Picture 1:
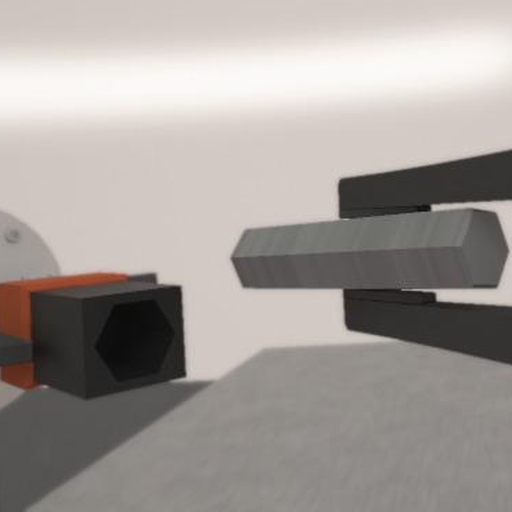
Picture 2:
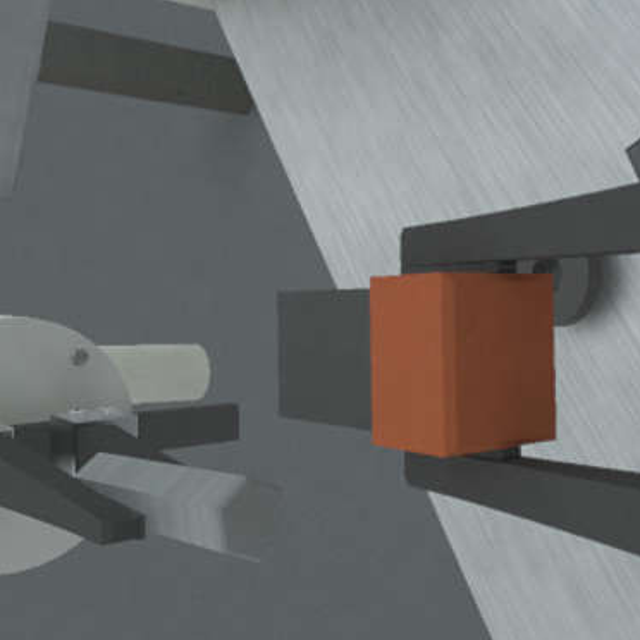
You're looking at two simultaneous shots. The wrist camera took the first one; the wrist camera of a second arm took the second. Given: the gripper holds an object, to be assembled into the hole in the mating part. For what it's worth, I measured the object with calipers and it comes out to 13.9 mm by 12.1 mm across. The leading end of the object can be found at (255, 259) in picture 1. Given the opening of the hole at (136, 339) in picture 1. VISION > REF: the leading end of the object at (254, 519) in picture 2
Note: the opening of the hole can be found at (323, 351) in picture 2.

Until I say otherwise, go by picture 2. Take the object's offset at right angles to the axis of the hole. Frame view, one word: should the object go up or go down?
up

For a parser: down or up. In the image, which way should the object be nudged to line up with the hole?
up

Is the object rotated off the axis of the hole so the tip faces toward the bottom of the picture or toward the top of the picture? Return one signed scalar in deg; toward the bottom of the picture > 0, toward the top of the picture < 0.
-3

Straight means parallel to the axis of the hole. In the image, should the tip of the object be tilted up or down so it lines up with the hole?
down

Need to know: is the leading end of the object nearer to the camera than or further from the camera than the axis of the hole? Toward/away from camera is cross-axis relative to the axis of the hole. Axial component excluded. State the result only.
Nearer

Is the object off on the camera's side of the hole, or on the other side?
the camera's side

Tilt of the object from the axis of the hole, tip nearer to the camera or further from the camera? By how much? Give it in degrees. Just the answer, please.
Further, 1°

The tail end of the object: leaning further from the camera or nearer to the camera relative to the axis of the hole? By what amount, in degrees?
Nearer, 1°

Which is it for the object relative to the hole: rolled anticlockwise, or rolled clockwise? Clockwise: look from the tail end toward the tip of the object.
Clockwise
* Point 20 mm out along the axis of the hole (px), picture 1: (192, 350)
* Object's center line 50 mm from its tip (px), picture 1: (447, 250)
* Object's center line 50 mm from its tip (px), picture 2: (118, 488)
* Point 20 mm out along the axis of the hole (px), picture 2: (260, 348)
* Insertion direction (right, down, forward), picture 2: [0.61, -0.04, -0.79]
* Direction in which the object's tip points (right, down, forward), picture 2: [0.64, -0.08, -0.77]
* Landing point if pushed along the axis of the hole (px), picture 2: (261, 522)
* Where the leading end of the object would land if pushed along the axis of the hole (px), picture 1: (249, 259)

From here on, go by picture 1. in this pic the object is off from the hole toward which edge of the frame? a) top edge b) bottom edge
a

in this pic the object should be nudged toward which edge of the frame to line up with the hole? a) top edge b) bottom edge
b
